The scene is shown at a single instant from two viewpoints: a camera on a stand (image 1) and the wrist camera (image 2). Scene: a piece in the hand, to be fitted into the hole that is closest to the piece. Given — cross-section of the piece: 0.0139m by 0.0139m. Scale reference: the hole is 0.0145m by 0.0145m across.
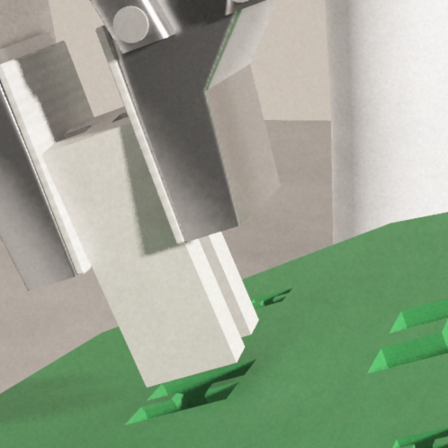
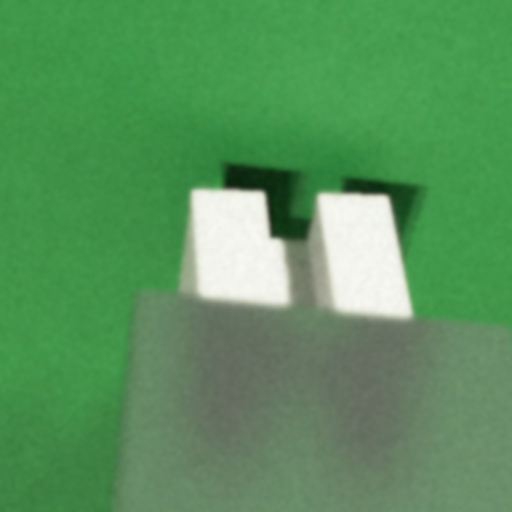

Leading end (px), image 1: (203, 353)
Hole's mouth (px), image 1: (192, 391)
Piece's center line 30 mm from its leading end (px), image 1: (119, 161)
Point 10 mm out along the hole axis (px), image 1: (167, 326)
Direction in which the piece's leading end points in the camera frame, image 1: [0.39, 0.89, 0.25]
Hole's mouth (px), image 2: (307, 244)
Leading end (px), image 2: (277, 258)
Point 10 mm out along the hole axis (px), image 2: (308, 345)
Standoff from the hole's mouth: 4 mm
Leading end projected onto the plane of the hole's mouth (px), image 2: (277, 218)
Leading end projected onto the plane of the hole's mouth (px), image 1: (213, 379)
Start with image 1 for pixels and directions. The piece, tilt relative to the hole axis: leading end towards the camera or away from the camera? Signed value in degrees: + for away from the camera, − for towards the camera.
5.5
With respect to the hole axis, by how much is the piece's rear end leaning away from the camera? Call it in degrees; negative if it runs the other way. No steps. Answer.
-5.5
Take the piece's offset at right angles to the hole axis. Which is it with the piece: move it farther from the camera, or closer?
Move it closer to the camera, 1 mm.
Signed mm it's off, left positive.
-3 mm
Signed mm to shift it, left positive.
3 mm
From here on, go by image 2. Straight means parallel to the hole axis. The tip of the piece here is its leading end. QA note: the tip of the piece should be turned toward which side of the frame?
Right
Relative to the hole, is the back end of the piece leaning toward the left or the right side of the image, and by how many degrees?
Toward the right side, 6.0 degrees
